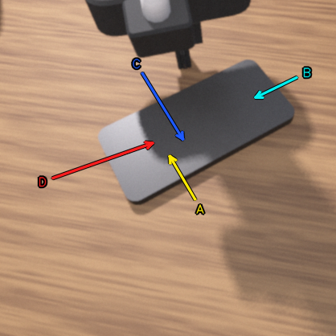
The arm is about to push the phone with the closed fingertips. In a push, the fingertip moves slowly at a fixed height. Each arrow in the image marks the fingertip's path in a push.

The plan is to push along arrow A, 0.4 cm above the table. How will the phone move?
It slides, and turns clockwise by about 20° (seen from above).
